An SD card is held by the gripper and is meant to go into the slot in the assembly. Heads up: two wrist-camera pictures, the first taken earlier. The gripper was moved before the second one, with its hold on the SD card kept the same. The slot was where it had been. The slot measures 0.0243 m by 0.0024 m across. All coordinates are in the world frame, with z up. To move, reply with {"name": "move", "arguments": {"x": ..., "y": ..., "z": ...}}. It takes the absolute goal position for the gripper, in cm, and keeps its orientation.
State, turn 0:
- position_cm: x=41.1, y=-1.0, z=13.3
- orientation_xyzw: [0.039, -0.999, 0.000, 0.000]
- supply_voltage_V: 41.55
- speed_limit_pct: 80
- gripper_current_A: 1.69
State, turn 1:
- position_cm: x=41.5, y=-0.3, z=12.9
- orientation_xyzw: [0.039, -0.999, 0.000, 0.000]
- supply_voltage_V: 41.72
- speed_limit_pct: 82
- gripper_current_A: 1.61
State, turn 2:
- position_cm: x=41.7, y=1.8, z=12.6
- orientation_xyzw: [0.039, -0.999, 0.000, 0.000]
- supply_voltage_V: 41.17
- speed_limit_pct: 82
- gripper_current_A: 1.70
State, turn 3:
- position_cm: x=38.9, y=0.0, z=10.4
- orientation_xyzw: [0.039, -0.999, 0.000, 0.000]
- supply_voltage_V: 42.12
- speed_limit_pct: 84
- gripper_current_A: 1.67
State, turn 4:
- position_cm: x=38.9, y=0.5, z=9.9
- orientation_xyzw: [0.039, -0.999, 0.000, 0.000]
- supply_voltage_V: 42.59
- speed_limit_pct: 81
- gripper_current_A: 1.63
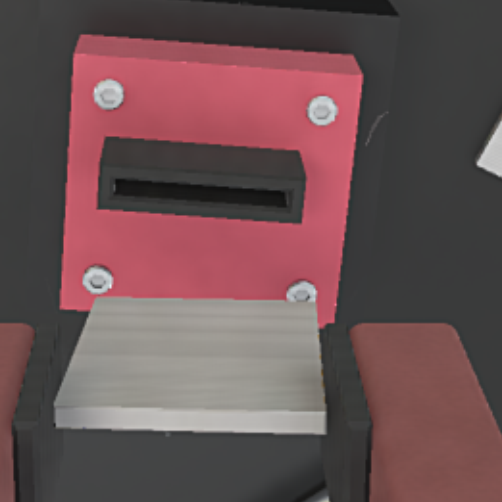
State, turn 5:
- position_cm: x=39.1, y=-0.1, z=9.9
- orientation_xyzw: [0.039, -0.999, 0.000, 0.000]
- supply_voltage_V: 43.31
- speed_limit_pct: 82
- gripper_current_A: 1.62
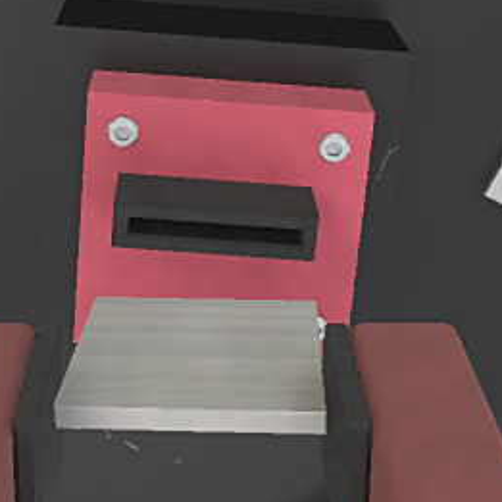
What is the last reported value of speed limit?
82%

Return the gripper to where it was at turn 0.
{"name": "move", "arguments": {"x": 41.1, "y": -1.0, "z": 13.3}}
